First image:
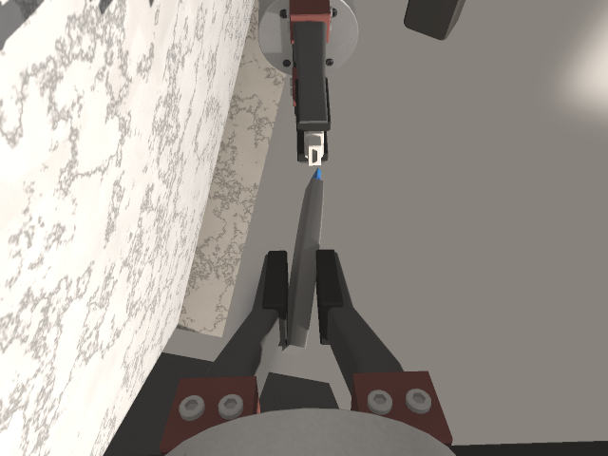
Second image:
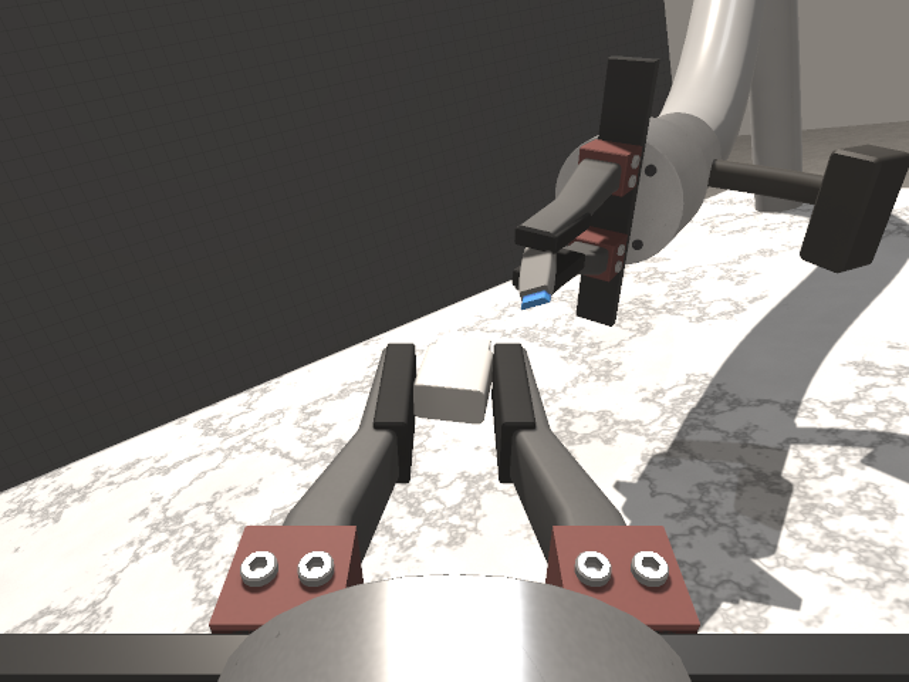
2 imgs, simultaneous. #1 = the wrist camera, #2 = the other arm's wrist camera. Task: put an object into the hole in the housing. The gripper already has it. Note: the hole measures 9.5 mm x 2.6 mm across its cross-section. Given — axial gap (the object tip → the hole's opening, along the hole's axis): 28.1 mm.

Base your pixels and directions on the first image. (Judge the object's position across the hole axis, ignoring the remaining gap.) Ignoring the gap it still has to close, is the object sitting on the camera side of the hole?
Yes
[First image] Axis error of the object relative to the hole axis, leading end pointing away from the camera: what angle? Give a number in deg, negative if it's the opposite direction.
0
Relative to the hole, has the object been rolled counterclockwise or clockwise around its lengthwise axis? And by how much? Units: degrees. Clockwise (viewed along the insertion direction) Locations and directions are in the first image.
Clockwise, 21°
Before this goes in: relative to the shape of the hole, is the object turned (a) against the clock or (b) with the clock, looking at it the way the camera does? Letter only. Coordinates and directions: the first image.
b
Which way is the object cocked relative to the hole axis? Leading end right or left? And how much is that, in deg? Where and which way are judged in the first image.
Right, 8°
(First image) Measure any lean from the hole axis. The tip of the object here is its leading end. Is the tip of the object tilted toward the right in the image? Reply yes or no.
yes
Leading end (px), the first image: (316, 174)
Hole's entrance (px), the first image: (314, 156)
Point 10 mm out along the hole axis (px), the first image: (315, 170)
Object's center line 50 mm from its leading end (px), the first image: (302, 280)
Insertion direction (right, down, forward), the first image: [-0.03, -0.81, 0.59]
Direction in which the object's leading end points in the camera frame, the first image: [0.11, -0.81, 0.58]
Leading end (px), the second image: (534, 303)
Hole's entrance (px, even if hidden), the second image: (464, 347)
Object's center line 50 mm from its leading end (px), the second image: (539, 256)
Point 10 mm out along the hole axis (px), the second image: (470, 327)
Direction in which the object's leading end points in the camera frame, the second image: [-0.16, 0.41, -0.90]
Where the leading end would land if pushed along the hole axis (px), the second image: (527, 355)
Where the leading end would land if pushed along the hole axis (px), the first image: (313, 130)
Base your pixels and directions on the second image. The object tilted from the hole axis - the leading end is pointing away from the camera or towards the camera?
Towards
